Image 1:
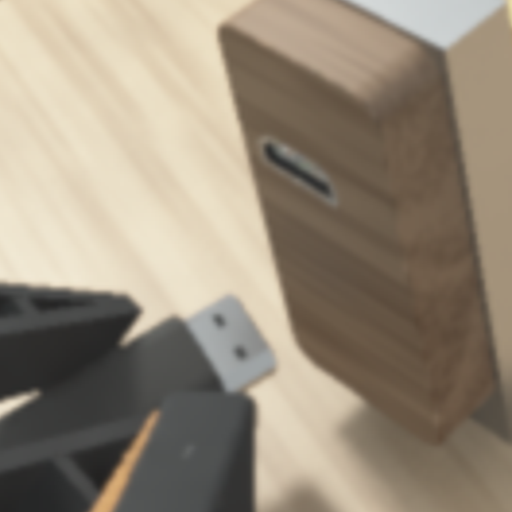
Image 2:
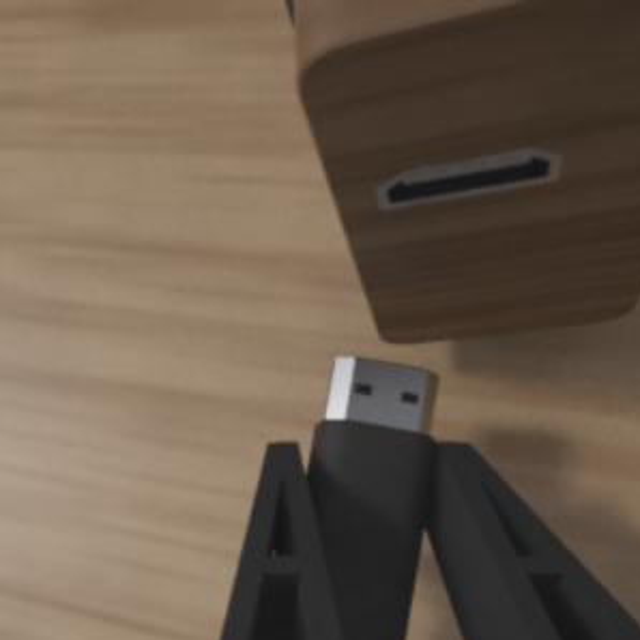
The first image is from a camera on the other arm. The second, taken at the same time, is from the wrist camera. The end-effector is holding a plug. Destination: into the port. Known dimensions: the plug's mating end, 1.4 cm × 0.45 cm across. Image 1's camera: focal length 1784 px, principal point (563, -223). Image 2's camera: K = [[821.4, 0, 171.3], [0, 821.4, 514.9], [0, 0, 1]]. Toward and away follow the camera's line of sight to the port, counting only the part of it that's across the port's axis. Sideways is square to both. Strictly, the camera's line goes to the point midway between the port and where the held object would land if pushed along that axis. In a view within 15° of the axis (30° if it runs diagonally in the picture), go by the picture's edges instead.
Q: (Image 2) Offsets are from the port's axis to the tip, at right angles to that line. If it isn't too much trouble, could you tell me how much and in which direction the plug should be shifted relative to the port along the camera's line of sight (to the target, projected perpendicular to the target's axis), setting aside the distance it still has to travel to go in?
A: 33.8 mm toward the camera
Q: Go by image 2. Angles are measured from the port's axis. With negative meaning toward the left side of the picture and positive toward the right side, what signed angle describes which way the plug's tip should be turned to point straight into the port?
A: -11.6°
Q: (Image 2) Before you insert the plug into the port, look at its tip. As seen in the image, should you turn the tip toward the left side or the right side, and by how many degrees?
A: The left side, 11.6 degrees
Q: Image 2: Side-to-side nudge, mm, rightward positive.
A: 9.1 mm
